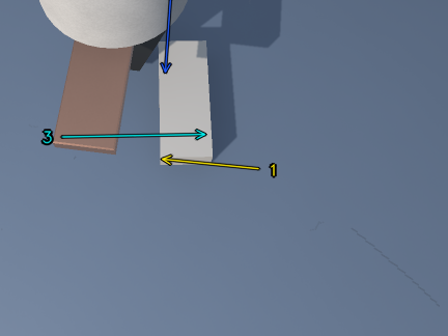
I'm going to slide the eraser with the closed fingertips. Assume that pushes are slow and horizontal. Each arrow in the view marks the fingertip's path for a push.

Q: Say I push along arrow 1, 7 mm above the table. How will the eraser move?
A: It slides, and turns clockwise by about 40° (seen from above).
